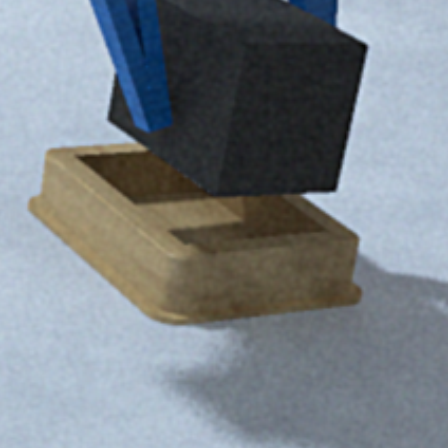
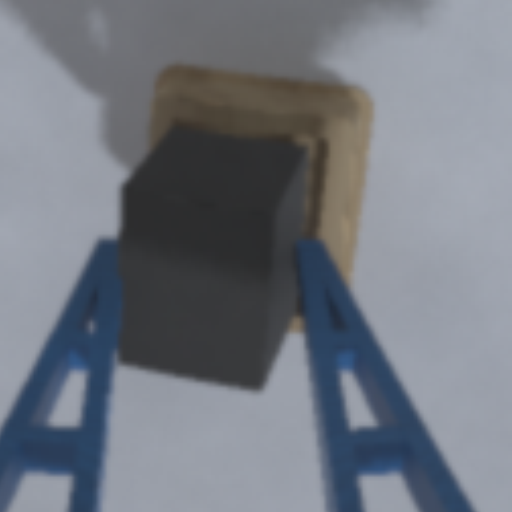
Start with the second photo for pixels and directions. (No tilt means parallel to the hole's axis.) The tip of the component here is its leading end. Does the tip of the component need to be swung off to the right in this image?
No.
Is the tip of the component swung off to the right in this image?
Yes.
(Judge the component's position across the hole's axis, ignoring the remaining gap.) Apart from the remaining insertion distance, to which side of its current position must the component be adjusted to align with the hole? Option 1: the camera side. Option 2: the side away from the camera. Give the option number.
2
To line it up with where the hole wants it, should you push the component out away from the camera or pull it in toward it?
Push out
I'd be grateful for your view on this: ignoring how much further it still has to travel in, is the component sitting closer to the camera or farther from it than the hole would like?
closer
